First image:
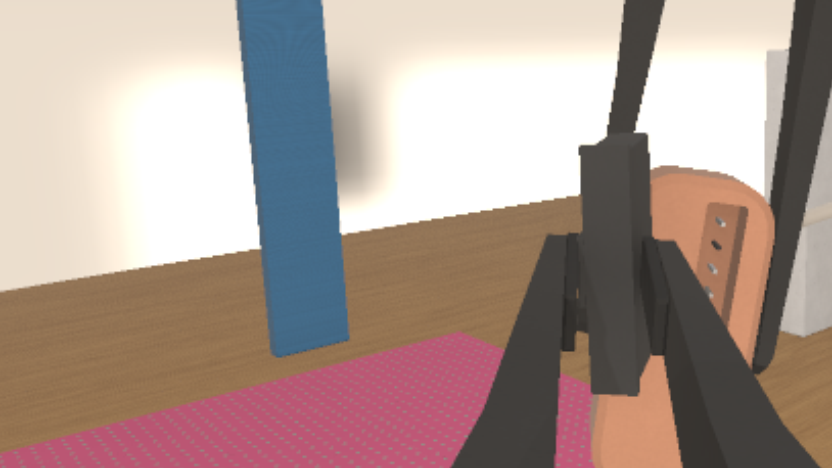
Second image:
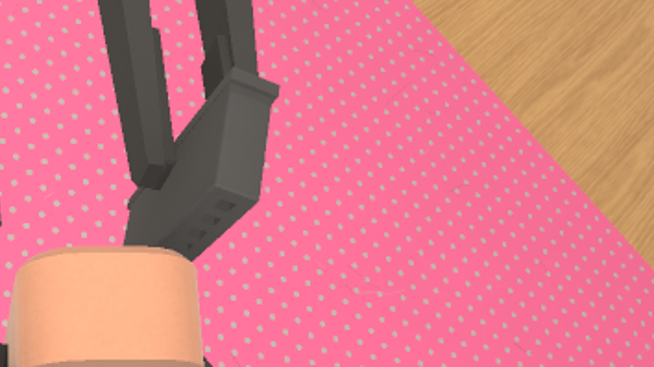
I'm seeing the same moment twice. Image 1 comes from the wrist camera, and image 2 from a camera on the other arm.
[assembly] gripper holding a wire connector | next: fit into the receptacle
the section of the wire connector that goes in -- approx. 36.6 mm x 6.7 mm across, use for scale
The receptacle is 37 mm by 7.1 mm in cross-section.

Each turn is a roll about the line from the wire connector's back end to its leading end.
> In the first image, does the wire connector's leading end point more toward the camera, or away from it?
Away
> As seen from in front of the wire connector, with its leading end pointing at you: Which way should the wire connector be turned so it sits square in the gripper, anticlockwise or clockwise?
Anticlockwise
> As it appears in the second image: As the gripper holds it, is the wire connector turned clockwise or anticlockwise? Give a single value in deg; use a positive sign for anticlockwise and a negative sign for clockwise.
-6
